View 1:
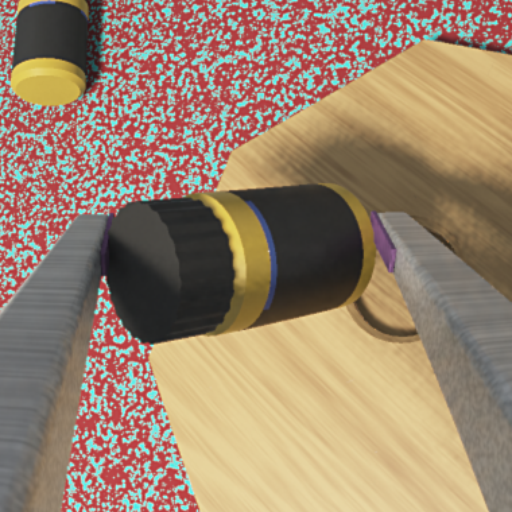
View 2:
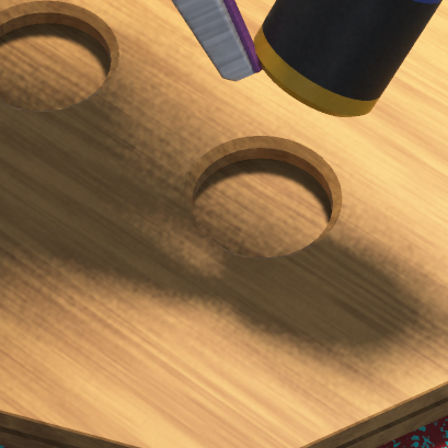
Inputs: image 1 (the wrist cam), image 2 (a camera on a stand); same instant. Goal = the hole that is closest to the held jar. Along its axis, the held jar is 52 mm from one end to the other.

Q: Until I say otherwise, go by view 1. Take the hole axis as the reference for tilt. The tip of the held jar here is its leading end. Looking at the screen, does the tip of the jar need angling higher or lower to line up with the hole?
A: Lower
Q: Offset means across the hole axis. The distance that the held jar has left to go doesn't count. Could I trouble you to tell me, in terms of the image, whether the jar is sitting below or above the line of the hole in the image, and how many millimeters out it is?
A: Above, 1.6 mm
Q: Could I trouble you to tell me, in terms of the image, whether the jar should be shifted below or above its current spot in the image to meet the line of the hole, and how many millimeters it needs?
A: Below, 1.6 mm
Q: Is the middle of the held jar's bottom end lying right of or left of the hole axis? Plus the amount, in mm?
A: 8.6 mm left
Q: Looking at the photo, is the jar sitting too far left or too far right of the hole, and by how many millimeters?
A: Too far left, 8.6 mm
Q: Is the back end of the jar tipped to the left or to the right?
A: left
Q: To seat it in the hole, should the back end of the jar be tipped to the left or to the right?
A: right
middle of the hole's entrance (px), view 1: [403, 278]
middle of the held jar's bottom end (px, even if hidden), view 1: [334, 244]
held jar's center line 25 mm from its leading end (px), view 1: [251, 257]
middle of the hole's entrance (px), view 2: [262, 196]
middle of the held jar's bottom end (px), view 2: [309, 80]
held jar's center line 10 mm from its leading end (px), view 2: [332, 42]
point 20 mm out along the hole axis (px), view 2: [264, 137]
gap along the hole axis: 39.1 mm
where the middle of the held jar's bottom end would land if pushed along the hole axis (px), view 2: [301, 197]
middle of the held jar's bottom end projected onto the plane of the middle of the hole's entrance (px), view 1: [373, 277]
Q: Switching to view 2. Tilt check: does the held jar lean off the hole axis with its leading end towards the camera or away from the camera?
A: towards
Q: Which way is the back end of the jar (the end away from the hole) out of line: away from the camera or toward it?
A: Away from the camera
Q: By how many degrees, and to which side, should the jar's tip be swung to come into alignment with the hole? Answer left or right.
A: 26.3 degrees, right
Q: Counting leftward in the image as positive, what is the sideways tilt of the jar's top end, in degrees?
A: -26.3°
